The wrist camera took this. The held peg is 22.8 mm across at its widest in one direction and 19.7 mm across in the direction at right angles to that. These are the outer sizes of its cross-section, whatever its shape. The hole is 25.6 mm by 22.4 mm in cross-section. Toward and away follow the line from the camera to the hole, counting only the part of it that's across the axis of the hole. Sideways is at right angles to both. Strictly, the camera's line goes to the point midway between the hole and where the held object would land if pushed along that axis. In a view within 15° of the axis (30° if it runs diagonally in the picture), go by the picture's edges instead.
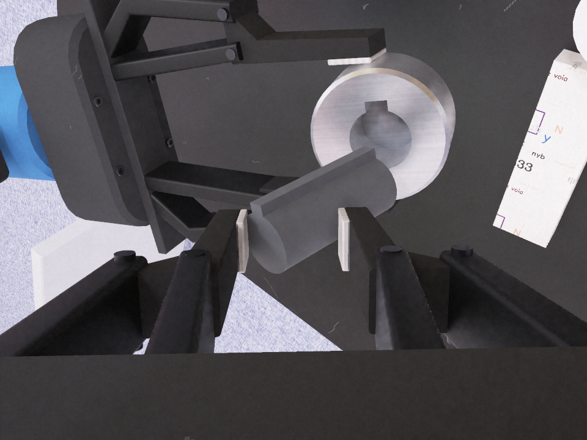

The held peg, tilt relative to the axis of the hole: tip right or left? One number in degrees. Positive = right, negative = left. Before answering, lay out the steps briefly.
Tip at (374, 183)
30 mm back along its center line: (309, 219)
If it were straight, that would be at (354, 225)
The difference has a component of 43.7 px left
At about 3.3 px/mm, that's 43.7 / 3.3 = 13.2 mm
Its rear end leans asin(13.2 / 30) = 26° that way, so its tip points right
Answer: +26
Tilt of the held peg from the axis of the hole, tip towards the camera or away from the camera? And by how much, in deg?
towards, 17°
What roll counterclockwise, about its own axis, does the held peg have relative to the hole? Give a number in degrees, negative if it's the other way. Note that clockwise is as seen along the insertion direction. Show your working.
Across its tip, its midline runs from (369, 151) to (378, 213)
Matched to the hole, that would run from (370, 152) to (377, 213)
So it's rolled about 2° counterclockwise
Answer: +2
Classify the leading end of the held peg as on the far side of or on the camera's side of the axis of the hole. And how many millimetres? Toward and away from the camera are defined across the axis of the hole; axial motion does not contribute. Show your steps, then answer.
Tip at (374, 183), hole at (380, 140)
Gap along the axis ≈ 17.6 mm
Pushed straight in, it lands at (383, 163)
Its miss has a component of 19.3 px away from the camera
Scale that way ≈ 2.58 px/mm
Offset = 19.3 / 2.58 = 7.5 mm
Answer: far side, 7.5 mm
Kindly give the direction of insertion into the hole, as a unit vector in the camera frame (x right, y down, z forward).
[0.30, -0.47, 0.83]
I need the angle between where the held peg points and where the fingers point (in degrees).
52°
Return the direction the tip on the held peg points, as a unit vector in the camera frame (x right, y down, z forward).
[0.74, -0.40, 0.54]
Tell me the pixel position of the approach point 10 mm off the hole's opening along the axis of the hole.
(374, 150)
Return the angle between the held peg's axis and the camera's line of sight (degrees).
49°
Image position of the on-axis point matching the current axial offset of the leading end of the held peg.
(370, 159)
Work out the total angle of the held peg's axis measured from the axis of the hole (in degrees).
31°
